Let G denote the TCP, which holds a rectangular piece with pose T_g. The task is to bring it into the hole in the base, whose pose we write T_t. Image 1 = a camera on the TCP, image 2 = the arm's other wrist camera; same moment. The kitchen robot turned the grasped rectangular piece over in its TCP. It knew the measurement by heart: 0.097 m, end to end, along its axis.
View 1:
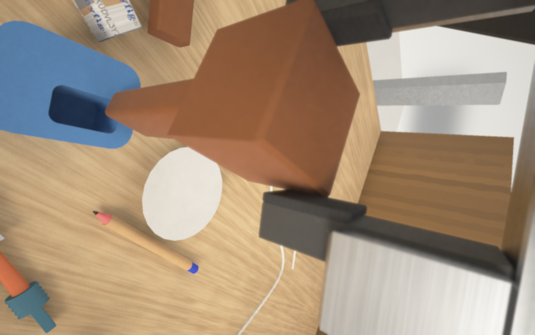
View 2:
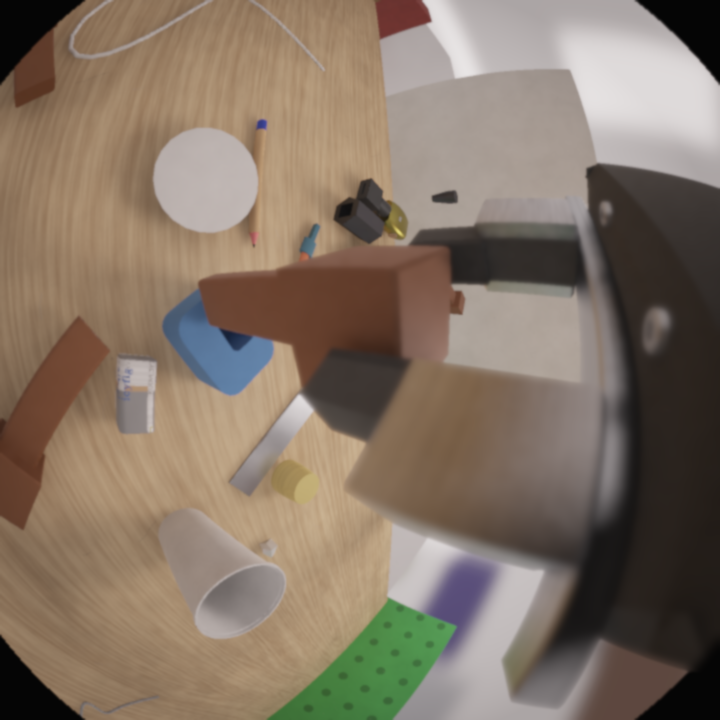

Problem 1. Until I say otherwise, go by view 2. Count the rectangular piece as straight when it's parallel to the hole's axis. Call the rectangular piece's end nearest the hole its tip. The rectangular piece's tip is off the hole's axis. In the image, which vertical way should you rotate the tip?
Down

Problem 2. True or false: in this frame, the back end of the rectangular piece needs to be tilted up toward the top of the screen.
True

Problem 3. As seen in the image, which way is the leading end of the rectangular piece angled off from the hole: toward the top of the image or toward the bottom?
top

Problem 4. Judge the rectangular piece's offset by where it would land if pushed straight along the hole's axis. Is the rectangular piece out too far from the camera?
No

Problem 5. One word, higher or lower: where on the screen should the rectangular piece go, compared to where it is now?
lower

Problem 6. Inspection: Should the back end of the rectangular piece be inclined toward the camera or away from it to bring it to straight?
The back end should be inclined 2.3° toward the camera.

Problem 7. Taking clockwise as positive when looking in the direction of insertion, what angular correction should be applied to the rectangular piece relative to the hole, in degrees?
-15.8°

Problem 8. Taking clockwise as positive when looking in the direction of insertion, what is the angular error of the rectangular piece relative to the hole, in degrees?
15.8°

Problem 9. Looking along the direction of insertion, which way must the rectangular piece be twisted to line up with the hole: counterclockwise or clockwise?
counterclockwise

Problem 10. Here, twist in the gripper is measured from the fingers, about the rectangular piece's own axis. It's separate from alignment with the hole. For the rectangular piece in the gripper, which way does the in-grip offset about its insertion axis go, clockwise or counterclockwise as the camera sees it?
clockwise
